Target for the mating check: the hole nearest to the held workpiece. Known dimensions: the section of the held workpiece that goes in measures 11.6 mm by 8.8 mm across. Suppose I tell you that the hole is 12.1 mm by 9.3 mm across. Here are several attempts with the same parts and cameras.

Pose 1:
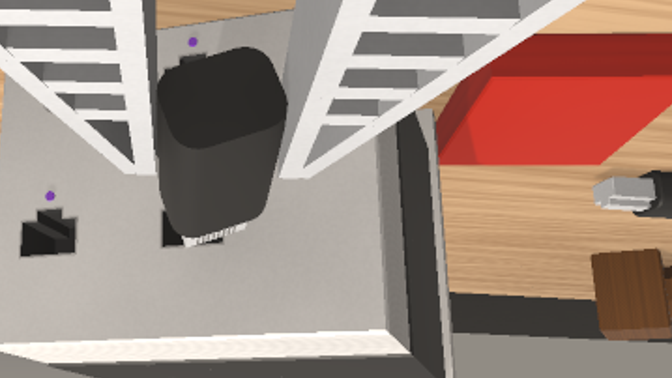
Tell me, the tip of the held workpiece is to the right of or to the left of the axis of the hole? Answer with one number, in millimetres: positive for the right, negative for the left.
+4.4

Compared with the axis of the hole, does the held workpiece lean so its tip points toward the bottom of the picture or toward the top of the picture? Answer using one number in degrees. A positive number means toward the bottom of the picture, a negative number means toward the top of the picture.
+4

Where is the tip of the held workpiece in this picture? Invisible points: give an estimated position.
(209, 222)

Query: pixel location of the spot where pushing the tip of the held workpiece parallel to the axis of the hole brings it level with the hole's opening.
(213, 226)

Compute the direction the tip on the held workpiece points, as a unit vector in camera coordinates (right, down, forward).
[0.01, 0.39, 0.92]

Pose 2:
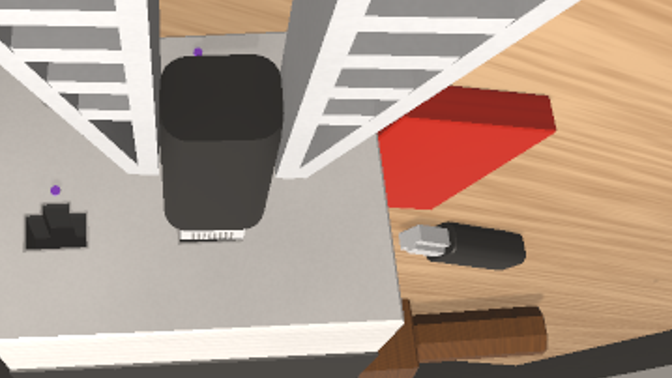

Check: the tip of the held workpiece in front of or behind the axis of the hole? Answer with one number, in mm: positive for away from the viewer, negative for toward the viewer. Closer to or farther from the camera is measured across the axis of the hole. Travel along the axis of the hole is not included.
-3.3

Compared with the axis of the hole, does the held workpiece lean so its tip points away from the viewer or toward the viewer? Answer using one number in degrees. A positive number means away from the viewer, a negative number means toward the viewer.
0

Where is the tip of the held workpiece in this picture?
(211, 222)

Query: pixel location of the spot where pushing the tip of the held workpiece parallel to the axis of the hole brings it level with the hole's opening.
(209, 240)

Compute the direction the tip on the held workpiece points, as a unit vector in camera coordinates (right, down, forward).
[0.02, 0.39, 0.92]
